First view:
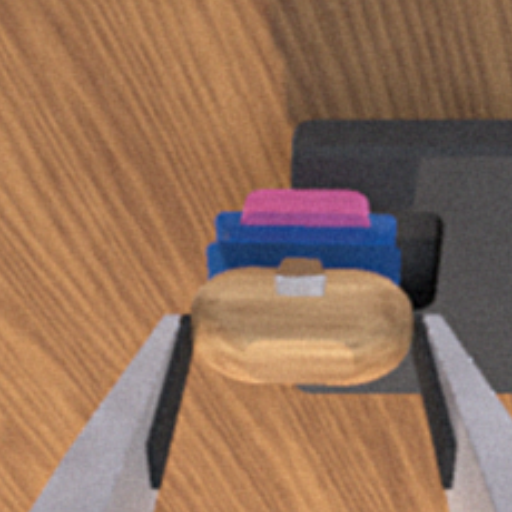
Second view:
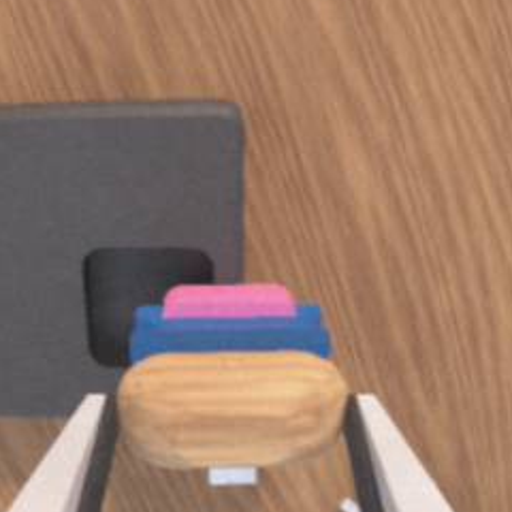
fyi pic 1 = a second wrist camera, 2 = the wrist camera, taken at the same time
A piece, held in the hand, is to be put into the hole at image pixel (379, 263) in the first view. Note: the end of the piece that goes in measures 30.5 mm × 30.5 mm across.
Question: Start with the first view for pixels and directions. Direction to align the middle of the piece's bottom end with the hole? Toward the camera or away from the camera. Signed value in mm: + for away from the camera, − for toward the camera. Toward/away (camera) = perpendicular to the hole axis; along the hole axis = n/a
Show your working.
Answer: The first view: leading end at (306, 239), hole at (379, 263)
The second view: leading end at (228, 341), hole at (149, 310)
Let g be the gap along the axis, d the offset away from the first view's camera, and s the offset to the right in the first view
s ≈ -18.3 mm
In the first view it looks -8.7 mm out along the axis: 0.59 g + 0.81 d + 0.07 s = -8.7
In the second view it looks 2.1 mm out along the axis: 0.41 g - 0.84 d + 0.35 s = 2.1
Solving: g = 0.8 mm, d = -9.7 mm
Final answer: +9.7
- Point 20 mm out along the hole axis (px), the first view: (387, 312)
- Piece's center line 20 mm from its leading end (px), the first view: (303, 287)
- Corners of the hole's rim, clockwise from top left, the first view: (319, 211), (446, 211), (434, 311), (318, 311)
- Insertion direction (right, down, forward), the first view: [0.00, -0.48, 0.88]
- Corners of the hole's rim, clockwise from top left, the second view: (80, 247), (214, 247), (215, 368), (90, 367)
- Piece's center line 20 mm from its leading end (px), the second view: (230, 380)
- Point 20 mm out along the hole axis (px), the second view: (139, 346)
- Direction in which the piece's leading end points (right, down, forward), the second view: [-0.04, -0.32, 0.95]
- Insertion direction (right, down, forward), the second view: [0.00, -0.32, 0.95]
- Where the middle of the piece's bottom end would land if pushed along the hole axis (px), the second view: (228, 339)
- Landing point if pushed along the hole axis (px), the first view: (306, 237)
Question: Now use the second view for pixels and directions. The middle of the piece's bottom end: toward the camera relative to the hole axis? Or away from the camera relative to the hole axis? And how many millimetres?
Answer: 4.9 mm away
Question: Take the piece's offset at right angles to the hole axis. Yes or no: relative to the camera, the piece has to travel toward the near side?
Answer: Yes
